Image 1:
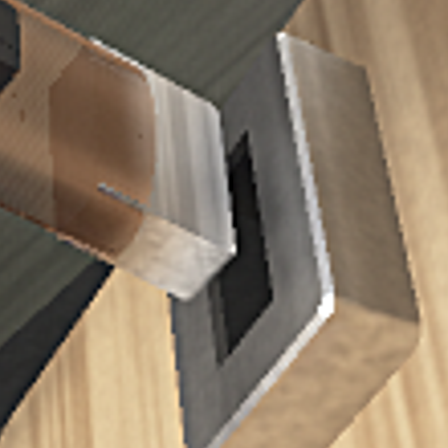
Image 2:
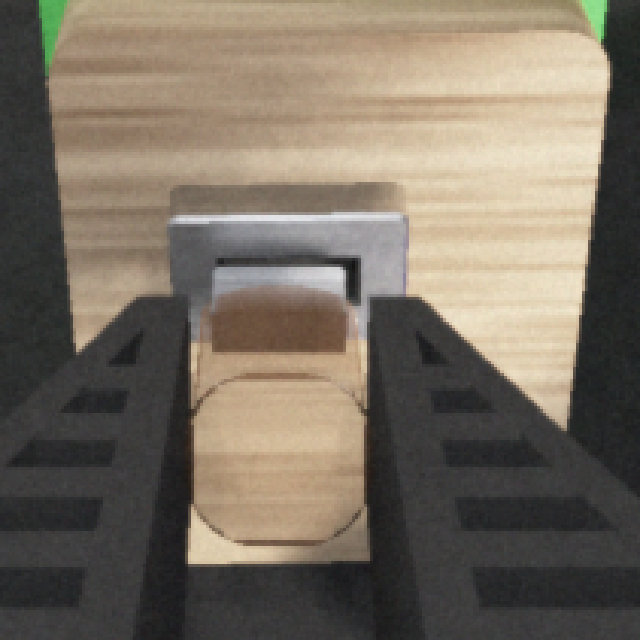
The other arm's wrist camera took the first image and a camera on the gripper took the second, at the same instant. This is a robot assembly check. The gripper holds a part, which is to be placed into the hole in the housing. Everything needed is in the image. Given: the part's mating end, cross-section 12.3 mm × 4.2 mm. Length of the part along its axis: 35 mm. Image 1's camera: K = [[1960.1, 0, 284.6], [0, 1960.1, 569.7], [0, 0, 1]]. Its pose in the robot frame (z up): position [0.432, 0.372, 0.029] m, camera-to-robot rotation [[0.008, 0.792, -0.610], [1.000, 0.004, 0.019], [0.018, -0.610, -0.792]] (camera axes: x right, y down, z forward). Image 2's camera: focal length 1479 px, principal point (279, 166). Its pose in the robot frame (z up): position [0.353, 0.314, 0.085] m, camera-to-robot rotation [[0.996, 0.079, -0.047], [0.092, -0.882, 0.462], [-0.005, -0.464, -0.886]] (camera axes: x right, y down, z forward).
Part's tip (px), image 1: (206, 204)
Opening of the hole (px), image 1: (232, 247)
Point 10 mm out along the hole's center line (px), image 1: (76, 188)
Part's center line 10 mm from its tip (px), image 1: (57, 126)
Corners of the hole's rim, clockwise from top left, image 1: (243, 141), (267, 299), (221, 357), (200, 200)
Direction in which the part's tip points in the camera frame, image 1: [0.78, 0.31, 0.54]
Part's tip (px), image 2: (279, 285)
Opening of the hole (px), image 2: (289, 282)
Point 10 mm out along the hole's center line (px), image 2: (290, 346)
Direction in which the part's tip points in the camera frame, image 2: [0.00, -0.42, 0.91]
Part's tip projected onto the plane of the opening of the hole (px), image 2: (278, 270)
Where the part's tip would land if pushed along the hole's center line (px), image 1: (243, 218)
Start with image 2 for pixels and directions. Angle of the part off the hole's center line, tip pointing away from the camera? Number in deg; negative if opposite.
+7
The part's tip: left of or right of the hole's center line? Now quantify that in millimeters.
1.0 mm left
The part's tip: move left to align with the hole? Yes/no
No
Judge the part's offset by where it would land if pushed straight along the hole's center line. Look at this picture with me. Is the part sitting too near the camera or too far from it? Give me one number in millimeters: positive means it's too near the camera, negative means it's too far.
+1.4 mm
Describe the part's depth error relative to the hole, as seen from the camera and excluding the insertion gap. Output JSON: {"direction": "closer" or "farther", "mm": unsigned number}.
{"direction": "closer", "mm": 1.4}
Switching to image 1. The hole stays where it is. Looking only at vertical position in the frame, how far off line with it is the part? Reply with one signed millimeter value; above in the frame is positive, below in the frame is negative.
+1.7 mm
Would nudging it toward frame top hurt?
Yes
